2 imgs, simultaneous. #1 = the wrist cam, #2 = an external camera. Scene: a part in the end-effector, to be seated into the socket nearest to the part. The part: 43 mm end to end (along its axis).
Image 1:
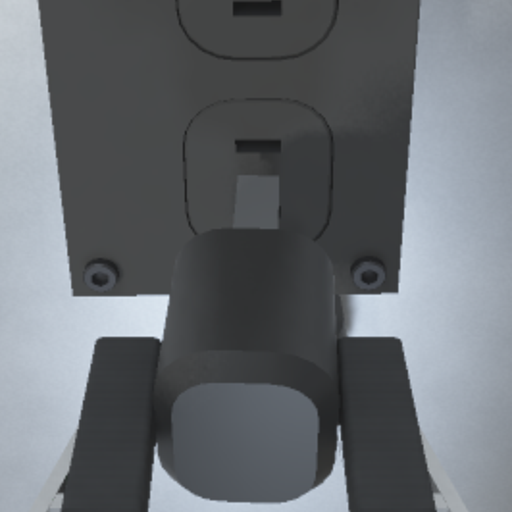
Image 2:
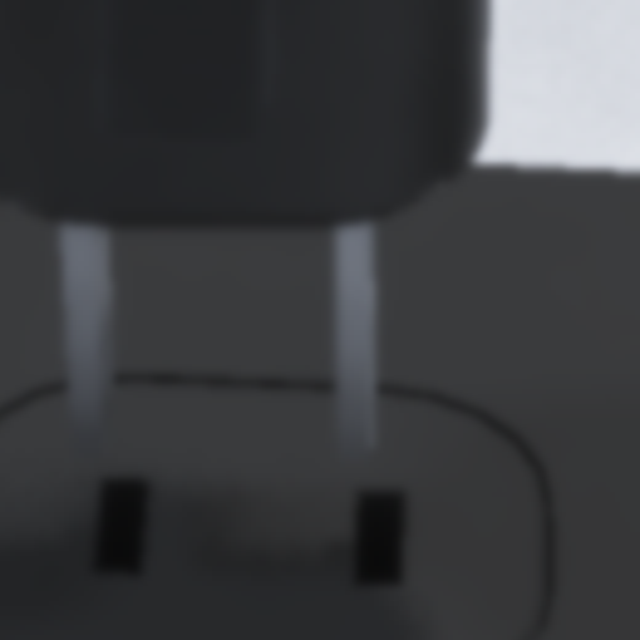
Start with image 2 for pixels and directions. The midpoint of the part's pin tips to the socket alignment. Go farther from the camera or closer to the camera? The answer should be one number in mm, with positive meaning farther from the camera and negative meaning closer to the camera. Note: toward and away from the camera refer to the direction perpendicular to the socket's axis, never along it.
-0.1

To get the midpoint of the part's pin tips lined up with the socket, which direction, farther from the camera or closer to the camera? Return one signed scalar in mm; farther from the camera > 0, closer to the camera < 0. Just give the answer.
-0.1
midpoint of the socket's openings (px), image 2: (250, 531)
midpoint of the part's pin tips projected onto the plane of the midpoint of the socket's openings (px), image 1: (258, 187)

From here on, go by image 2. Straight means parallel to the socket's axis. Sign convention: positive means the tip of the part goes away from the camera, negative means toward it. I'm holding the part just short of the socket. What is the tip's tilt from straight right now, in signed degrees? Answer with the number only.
-3

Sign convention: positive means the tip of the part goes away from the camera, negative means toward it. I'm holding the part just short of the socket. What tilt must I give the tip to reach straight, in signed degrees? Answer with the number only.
3
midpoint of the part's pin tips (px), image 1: (258, 211)
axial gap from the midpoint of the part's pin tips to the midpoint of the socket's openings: 6.6 mm

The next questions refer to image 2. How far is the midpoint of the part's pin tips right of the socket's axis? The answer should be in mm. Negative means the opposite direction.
-1.5
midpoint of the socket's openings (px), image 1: (258, 179)
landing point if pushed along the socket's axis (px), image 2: (220, 529)
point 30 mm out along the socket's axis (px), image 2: (273, 28)
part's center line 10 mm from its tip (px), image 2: (220, 254)

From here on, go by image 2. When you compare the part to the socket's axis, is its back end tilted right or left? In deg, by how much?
3° left

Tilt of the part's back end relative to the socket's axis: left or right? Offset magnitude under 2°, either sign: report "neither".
left
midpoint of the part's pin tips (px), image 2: (225, 425)

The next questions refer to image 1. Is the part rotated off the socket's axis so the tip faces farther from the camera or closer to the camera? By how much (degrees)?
3° closer

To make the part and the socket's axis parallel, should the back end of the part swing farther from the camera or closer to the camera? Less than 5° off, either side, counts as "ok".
ok
